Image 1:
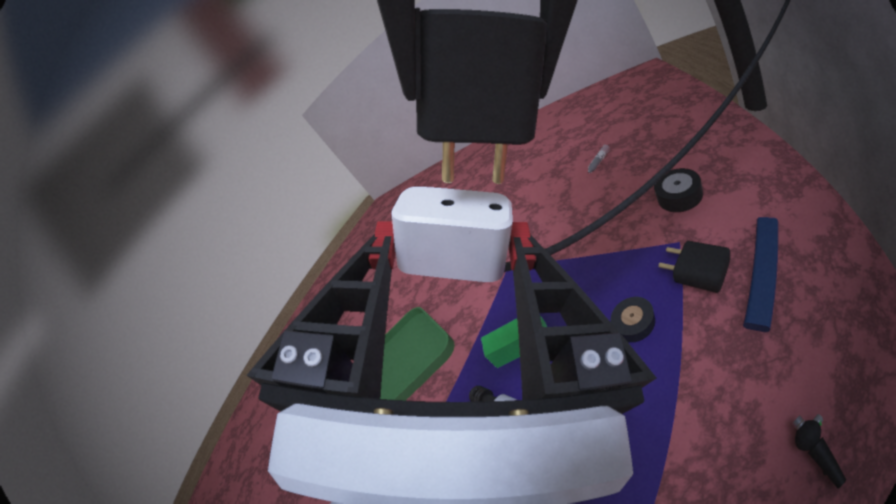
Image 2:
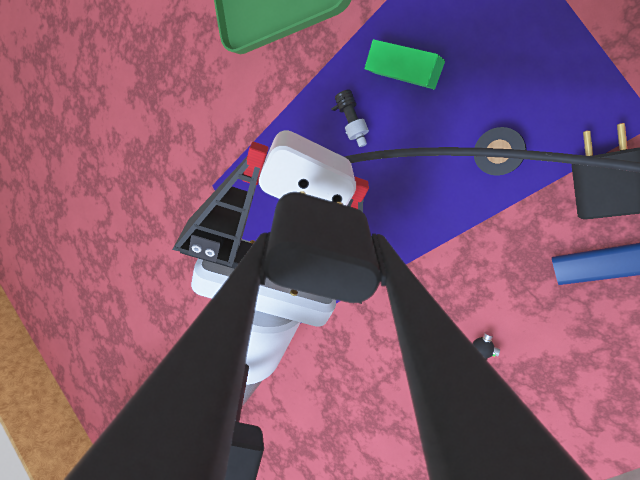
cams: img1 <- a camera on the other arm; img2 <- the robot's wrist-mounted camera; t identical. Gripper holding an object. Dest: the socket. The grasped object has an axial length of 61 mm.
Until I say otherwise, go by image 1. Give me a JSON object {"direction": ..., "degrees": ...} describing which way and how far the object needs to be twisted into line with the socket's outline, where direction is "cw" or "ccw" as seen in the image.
{"direction": "cw", "degrees": 8.7}
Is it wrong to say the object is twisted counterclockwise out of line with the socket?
No
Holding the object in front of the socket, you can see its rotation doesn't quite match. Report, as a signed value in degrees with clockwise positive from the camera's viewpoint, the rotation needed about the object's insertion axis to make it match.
+8.7 degrees
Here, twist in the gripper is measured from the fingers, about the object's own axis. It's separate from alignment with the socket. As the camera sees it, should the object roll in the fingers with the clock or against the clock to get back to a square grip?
against the clock
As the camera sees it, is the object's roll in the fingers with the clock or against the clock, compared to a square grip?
with the clock
